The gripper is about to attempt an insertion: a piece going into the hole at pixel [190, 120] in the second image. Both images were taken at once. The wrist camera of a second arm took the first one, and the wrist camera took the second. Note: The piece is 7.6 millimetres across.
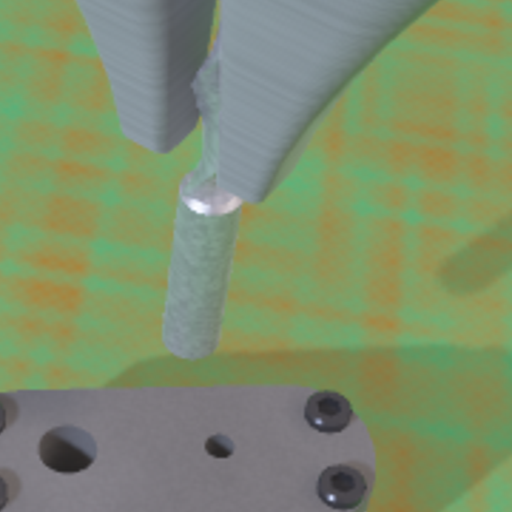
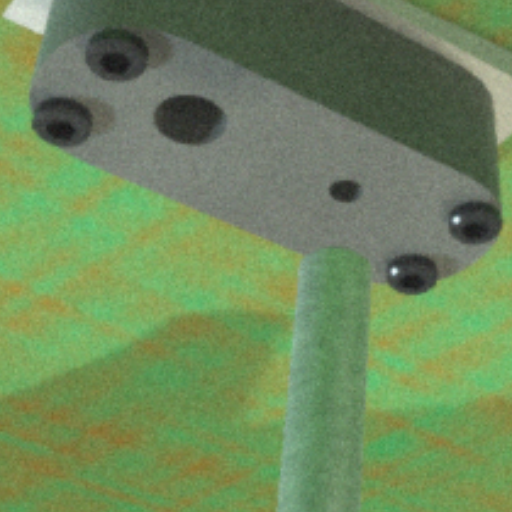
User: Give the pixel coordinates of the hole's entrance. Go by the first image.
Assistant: [67, 449]
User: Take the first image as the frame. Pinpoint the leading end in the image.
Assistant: [190, 339]
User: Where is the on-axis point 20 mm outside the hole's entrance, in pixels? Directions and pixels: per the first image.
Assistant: [70, 356]
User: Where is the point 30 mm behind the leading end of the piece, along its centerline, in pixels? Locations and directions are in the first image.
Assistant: [212, 186]
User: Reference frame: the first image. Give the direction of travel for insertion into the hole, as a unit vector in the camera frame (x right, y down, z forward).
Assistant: [0.02, 0.63, 0.78]
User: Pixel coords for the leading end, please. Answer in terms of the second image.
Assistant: [336, 262]
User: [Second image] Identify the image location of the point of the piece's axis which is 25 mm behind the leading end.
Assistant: [320, 487]
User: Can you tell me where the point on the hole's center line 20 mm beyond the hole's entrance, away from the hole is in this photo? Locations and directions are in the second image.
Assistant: [170, 266]
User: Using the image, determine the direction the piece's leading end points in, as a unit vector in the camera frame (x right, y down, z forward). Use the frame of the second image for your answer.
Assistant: [0.02, -0.76, 0.65]
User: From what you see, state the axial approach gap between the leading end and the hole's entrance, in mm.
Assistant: 16.0 mm
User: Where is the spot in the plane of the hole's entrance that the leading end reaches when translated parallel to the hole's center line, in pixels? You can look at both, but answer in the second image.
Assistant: [340, 148]
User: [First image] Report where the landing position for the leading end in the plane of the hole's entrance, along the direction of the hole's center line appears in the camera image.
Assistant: [181, 413]
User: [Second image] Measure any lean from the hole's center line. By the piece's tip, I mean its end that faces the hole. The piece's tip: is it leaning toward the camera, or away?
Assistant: toward
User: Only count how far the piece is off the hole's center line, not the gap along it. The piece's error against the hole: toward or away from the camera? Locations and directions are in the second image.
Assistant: Away
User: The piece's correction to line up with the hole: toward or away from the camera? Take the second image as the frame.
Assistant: Toward
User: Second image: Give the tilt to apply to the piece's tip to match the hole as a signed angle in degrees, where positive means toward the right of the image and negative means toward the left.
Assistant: -1.5°
